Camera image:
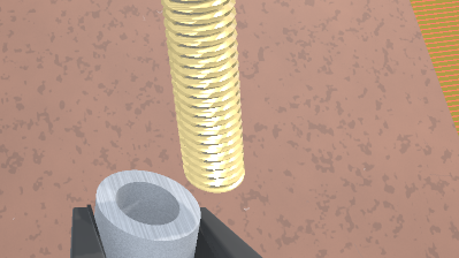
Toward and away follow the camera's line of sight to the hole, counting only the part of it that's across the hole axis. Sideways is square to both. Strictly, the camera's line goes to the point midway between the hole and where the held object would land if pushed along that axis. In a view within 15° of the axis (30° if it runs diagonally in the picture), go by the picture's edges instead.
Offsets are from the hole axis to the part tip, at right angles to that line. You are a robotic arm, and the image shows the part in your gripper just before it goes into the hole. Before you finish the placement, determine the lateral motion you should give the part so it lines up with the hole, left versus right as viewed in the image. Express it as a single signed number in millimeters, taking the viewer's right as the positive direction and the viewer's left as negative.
-11.9 mm

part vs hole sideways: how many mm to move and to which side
11.9 mm, left

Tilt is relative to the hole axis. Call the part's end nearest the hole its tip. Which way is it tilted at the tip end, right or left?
right

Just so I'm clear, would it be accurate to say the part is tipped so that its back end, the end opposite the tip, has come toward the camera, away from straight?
Yes
